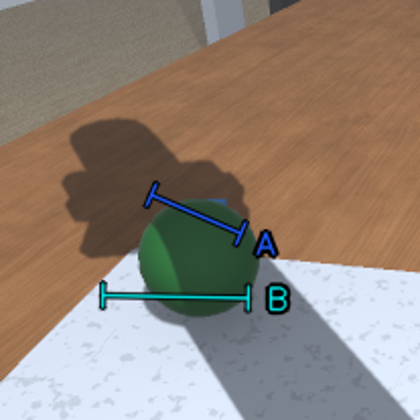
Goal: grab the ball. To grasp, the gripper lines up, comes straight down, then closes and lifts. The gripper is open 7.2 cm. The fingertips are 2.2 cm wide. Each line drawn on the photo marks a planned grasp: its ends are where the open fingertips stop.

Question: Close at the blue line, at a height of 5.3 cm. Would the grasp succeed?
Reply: No
